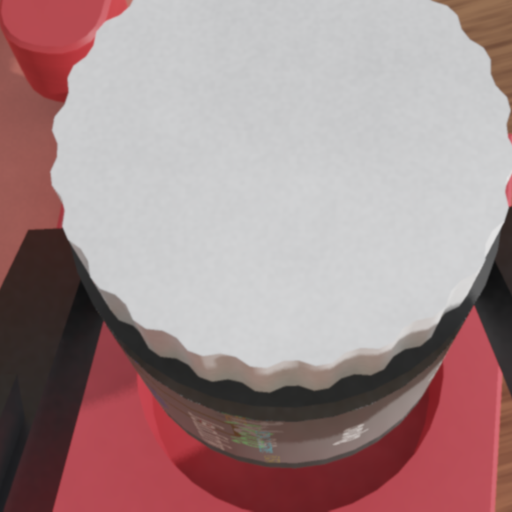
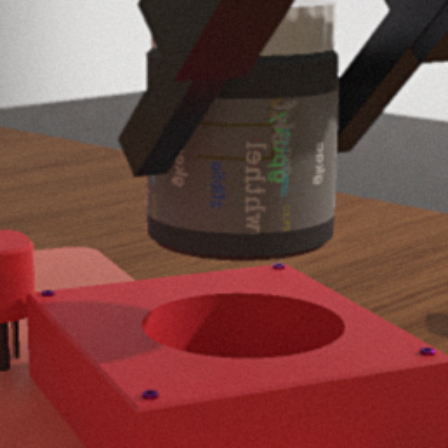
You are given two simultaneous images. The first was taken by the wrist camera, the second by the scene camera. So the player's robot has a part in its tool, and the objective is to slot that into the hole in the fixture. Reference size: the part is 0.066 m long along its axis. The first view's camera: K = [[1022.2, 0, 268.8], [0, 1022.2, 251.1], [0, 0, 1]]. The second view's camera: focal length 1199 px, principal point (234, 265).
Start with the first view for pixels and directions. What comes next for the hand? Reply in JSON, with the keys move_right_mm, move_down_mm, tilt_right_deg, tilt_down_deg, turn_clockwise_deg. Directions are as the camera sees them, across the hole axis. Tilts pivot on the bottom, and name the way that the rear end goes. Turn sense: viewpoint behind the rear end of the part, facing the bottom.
{"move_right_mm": 0.2, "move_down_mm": 2.1, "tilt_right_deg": 0, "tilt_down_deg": 0, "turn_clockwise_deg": 0}
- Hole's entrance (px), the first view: (289, 358)
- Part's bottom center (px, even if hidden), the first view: (287, 311)
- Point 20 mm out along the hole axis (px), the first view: (288, 331)
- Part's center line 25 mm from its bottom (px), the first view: (285, 263)
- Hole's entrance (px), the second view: (243, 323)
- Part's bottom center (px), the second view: (240, 237)
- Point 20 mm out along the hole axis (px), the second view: (244, 256)
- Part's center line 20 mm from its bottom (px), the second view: (241, 169)
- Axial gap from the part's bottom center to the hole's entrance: 2.52 cm
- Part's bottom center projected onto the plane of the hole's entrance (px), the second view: (239, 321)
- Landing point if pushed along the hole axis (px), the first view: (288, 347)
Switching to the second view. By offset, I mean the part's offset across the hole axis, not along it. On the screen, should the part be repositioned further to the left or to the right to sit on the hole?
It should be repositioned further to the right.
